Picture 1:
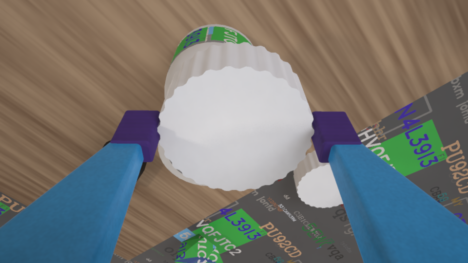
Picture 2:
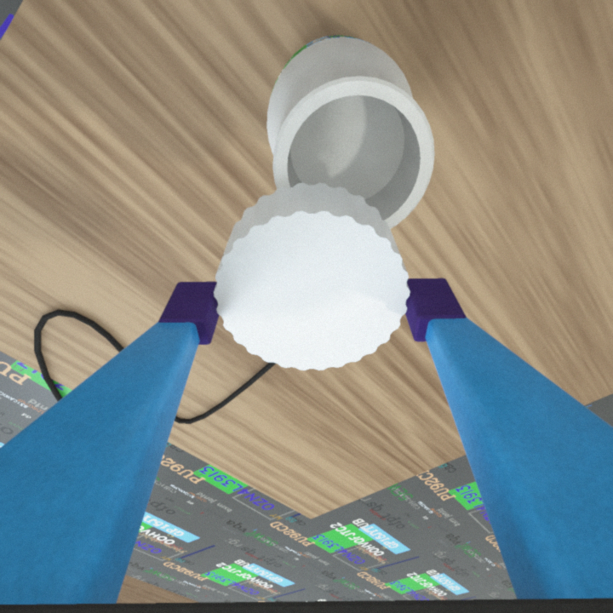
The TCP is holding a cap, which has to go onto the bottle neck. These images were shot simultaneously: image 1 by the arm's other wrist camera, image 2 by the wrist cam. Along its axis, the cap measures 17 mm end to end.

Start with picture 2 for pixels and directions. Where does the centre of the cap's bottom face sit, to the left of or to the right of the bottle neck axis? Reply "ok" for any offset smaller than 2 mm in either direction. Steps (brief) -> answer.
Leading end at (311, 265), bottle neck at (353, 169)
Gap along the axis ≈ 4.6 mm
Pushed straight on, it lands at (311, 257)
Its miss has a component of 52.0 px to the left
Scale that way ≈ 3.88 px/mm
Offset = 52.0 / 3.88 = 13.4 mm
Answer: left
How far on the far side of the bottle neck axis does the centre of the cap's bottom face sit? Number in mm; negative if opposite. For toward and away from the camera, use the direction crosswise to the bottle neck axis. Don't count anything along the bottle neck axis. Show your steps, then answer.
Picture 2: leading end at (311, 265), bottle neck at (353, 169)
Picture 1: leading end at (235, 107), bottle neck at (207, 152)
Let g be the gap along the axis, d the offset away from picture 2's camera, and s the offset to the right in picture 2
s ≈ -13.4 mm
In picture 2 it looks 19.4 mm out along the axis: 0.31 g + 0.93 d + 0.21 s = 19.4
In picture 1 it looks -15.8 mm out along the axis: 0.65 g - 0.74 d + 0.18 s = -15.8
Solving: g = 4.8 mm, d = 22.3 mm
Answer: 22.3
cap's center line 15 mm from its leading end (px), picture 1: (235, 134)
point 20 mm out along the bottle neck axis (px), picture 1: (204, 191)
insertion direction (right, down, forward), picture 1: [0.00, -0.59, 0.81]
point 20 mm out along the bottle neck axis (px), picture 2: (363, 200)
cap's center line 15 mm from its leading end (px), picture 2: (311, 298)
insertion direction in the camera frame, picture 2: [0.00, -0.59, 0.81]
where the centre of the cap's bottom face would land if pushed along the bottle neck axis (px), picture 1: (235, 100)
